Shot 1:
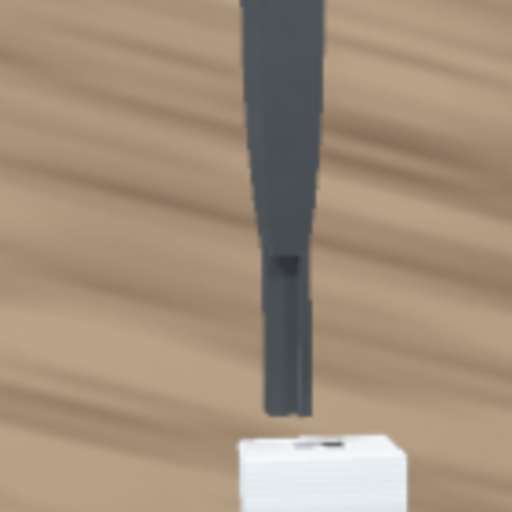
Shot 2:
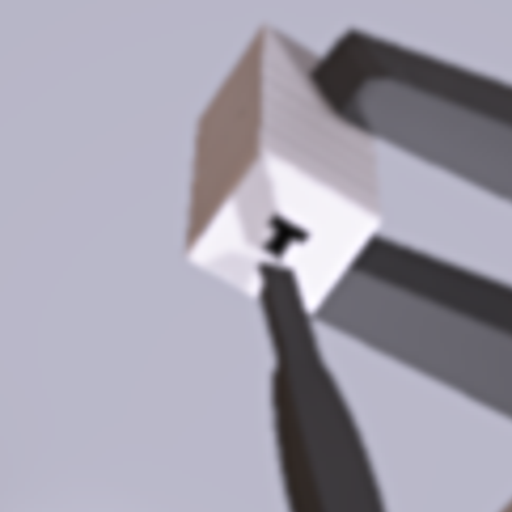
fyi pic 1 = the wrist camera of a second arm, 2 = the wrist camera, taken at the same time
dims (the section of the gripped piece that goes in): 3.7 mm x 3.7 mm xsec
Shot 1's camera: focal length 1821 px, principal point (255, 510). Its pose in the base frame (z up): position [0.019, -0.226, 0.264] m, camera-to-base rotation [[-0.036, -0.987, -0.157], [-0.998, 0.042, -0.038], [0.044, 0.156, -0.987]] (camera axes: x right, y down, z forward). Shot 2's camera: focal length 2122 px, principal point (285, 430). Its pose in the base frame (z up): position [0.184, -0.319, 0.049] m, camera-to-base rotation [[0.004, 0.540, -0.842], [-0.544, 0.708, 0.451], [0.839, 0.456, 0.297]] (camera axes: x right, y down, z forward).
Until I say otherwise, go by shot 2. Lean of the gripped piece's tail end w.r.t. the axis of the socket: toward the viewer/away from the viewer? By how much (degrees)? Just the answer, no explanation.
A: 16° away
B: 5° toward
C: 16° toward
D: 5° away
D
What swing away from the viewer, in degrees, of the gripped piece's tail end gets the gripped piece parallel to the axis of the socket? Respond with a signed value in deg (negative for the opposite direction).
-5
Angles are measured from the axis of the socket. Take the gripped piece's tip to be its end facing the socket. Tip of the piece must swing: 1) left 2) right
2
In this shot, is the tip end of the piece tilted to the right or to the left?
It's tilted to the left.
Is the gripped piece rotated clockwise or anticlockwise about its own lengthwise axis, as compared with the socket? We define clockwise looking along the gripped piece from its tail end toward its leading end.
anticlockwise
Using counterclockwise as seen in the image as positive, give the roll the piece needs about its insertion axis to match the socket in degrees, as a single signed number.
-13
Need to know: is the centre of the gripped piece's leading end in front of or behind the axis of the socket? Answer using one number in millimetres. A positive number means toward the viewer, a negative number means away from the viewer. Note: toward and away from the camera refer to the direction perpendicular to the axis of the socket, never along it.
-2.7
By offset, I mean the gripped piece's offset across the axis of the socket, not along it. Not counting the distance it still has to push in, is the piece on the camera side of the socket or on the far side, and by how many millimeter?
On the far side, 2.7 mm.
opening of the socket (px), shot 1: (318, 445)
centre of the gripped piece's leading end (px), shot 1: (286, 413)
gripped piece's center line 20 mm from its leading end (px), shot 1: (283, 187)
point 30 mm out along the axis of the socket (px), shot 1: (307, 101)
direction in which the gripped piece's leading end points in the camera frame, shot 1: [0.02, 0.94, 0.33]
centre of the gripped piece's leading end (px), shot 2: (270, 277)
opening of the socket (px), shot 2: (282, 239)
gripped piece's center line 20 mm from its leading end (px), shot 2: (305, 399)
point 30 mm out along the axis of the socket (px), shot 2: (281, 399)
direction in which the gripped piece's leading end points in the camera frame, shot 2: [-0.16, -0.60, 0.78]
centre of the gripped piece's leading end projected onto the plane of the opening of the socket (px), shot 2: (271, 263)
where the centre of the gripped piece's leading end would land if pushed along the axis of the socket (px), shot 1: (287, 447)
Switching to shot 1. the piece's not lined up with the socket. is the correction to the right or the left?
to the right
